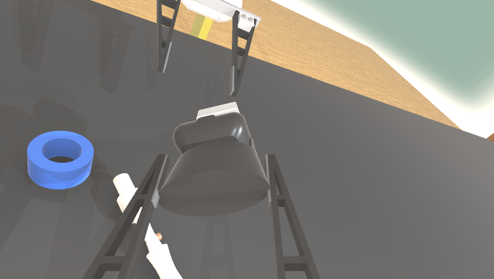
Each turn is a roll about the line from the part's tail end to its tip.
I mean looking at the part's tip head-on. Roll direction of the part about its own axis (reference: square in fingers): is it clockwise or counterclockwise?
Clockwise
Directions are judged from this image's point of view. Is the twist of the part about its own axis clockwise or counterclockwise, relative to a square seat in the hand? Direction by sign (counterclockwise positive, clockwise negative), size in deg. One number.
15.4
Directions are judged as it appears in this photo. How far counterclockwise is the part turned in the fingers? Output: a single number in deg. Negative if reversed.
15.4
